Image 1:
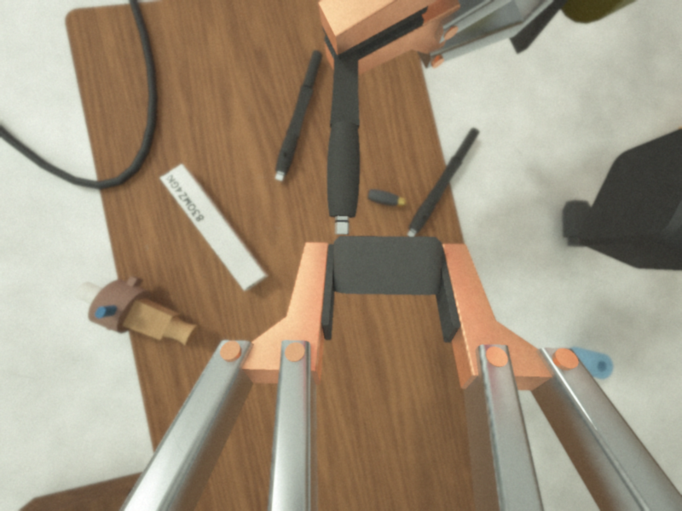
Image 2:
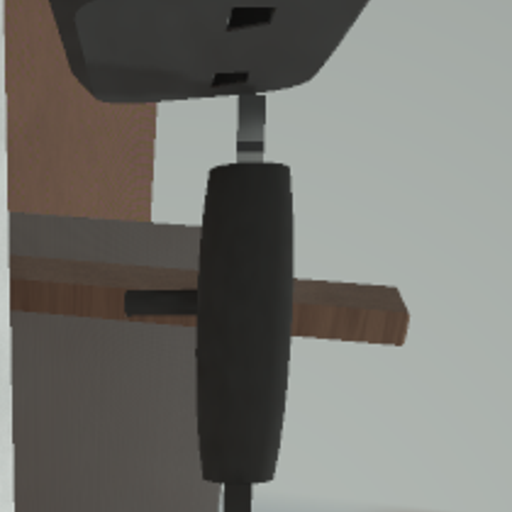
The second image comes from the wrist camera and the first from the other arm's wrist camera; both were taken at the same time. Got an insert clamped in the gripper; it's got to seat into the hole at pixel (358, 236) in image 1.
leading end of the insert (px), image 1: (342, 234)
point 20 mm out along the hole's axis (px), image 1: (359, 168)
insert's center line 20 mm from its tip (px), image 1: (343, 165)
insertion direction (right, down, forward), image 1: [-0.01, 1.00, 0.09]
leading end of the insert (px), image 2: (251, 99)
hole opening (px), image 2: (230, 79)
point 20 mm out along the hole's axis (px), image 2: (236, 352)
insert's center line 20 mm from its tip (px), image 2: (242, 355)
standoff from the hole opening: 0.5 mm
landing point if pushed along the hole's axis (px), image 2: (251, 91)
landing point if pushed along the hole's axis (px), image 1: (342, 236)
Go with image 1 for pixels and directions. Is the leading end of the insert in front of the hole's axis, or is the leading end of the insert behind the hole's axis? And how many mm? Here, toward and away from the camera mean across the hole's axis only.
2.1 mm in front
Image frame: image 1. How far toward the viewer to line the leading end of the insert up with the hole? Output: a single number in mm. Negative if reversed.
-2.1
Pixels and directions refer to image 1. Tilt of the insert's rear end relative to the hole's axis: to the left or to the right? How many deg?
1° right
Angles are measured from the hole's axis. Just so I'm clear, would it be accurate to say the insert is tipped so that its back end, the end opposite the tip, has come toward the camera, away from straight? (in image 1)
No
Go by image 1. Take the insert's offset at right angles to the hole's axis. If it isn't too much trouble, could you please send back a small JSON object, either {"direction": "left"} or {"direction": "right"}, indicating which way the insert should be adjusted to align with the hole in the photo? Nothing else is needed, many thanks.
{"direction": "right"}
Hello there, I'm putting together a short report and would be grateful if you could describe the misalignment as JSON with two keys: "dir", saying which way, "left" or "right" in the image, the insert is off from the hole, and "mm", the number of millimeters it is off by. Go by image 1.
{"dir": "left", "mm": 4.9}
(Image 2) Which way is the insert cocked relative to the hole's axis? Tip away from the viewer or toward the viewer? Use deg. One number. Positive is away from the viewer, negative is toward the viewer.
+1
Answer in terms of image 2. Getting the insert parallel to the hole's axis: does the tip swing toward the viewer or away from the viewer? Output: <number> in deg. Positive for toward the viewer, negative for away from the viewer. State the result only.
+1
